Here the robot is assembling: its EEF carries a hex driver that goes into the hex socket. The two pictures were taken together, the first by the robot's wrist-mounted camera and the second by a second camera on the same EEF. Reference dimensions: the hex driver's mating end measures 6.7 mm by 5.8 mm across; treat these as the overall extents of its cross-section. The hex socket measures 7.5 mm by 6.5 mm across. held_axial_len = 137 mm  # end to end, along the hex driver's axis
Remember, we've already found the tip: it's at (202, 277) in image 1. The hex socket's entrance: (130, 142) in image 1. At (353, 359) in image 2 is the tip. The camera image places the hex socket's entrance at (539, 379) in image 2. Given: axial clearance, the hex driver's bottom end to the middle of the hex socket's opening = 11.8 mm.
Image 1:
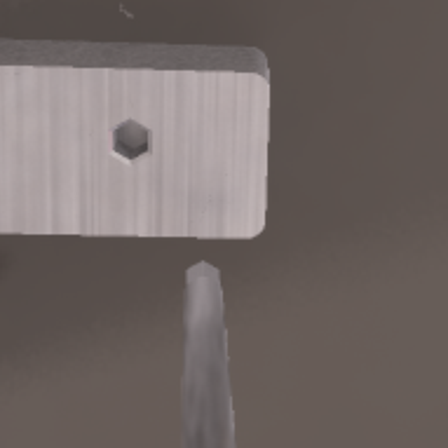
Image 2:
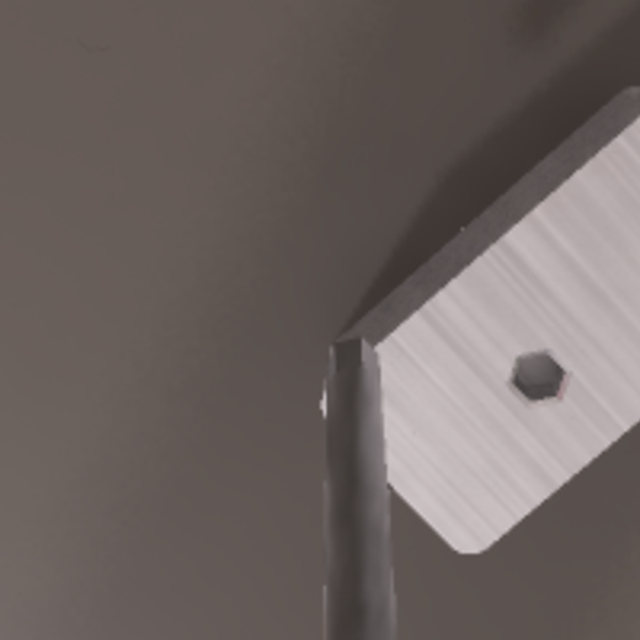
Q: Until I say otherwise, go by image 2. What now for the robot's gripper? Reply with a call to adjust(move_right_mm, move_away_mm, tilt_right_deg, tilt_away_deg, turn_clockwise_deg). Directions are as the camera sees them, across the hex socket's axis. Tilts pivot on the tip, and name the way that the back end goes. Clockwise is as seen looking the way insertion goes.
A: adjust(24.3, 8.9, -2, -6, 0)
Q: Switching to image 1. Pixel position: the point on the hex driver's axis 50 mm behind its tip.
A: (206, 386)
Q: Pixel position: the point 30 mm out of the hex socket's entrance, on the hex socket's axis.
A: (112, 196)
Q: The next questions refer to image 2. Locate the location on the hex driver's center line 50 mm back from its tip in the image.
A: (358, 556)
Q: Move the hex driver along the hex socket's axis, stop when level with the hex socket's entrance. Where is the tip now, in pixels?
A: (356, 333)
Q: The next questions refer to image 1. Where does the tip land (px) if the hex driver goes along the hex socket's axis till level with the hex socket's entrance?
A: (204, 253)
